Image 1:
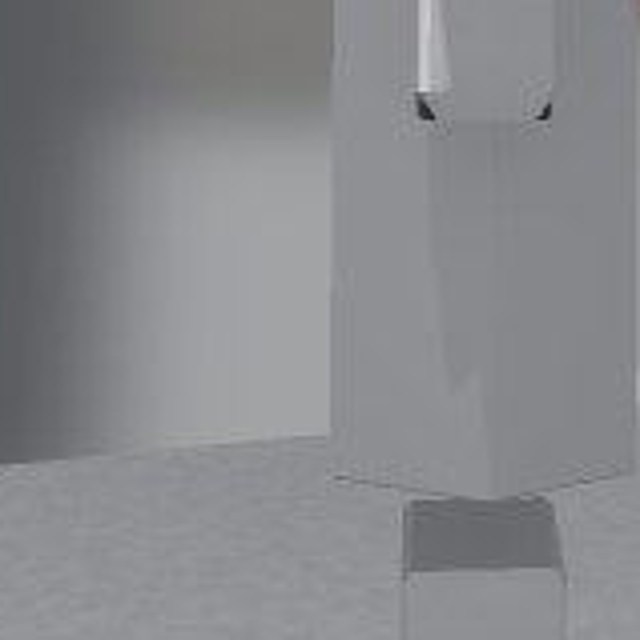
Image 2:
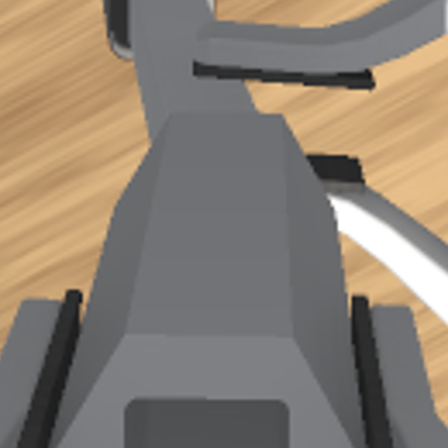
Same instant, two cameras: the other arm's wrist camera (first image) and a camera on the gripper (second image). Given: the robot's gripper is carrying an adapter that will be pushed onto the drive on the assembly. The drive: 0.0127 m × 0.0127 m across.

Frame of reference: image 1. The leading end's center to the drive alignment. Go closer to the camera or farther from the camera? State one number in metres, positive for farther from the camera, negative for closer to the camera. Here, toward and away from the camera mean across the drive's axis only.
-0.0001
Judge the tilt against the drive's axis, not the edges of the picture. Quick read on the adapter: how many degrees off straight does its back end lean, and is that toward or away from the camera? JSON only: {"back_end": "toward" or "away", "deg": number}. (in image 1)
{"back_end": "away", "deg": 10}
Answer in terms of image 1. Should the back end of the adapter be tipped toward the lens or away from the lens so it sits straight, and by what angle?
Toward the lens, 10°
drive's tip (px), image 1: (481, 532)
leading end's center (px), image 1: (480, 451)
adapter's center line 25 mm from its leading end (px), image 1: (482, 138)
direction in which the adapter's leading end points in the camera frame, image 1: [-0.01, 1.00, -0.03]
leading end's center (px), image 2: (225, 207)
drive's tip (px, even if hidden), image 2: (218, 181)
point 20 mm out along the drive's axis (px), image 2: (243, 261)
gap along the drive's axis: 0.0069 m
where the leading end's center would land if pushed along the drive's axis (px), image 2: (217, 182)
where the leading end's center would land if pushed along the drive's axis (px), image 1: (479, 531)
